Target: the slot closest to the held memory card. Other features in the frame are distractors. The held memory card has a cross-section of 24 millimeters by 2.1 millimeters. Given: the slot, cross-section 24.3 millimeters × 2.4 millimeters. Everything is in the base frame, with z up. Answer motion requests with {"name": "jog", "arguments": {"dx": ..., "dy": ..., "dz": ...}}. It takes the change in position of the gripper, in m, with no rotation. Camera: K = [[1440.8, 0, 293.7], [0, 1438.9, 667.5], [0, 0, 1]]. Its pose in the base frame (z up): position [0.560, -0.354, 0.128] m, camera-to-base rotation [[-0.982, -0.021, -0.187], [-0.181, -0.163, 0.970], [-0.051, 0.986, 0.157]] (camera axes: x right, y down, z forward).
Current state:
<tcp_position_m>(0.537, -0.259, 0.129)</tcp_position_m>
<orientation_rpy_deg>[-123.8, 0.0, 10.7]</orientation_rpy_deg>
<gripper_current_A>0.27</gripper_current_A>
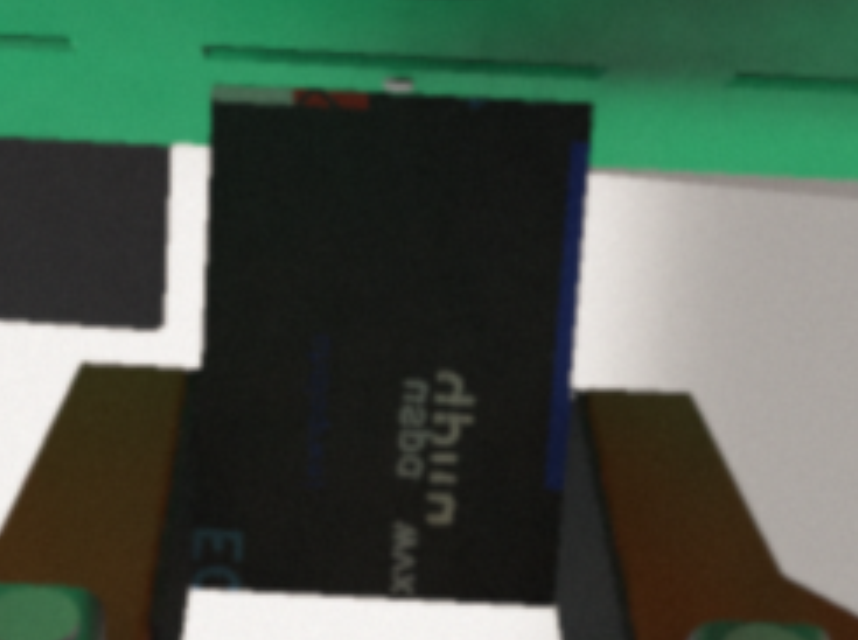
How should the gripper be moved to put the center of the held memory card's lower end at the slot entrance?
{"name": "jog", "arguments": {"dx": 0.000, "dy": 0.000, "dz": -0.002}}
